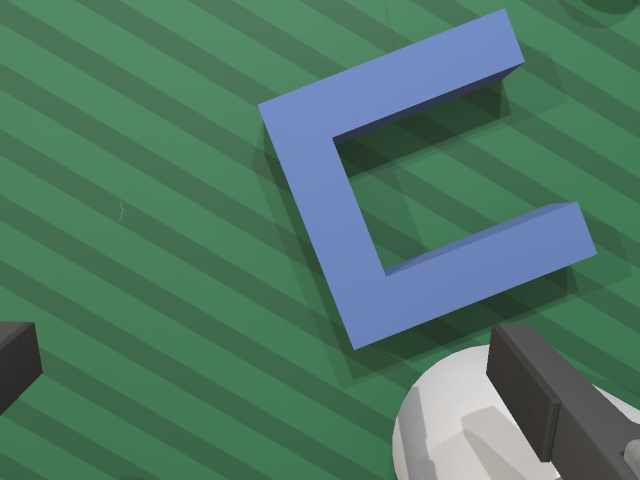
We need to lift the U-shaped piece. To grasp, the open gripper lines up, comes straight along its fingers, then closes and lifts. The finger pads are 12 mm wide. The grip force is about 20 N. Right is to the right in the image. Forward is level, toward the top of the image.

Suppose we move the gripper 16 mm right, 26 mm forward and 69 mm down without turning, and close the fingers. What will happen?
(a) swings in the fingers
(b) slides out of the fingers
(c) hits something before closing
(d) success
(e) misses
c

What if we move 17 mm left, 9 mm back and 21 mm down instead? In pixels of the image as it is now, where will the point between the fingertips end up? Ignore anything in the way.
(207, 360)

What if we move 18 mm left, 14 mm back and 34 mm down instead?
(213, 366)

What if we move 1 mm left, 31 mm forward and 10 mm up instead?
(257, 204)

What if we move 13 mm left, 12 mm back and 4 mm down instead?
(210, 395)
